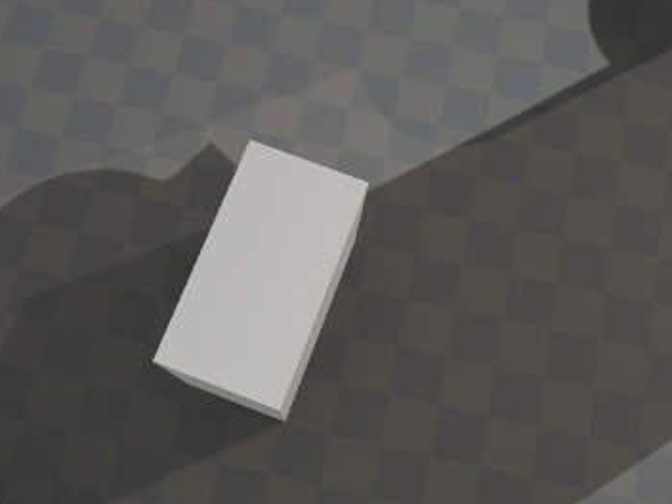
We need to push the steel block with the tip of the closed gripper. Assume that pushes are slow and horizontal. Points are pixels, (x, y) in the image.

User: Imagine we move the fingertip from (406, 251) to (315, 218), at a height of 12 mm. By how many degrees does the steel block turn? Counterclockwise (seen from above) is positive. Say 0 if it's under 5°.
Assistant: 33
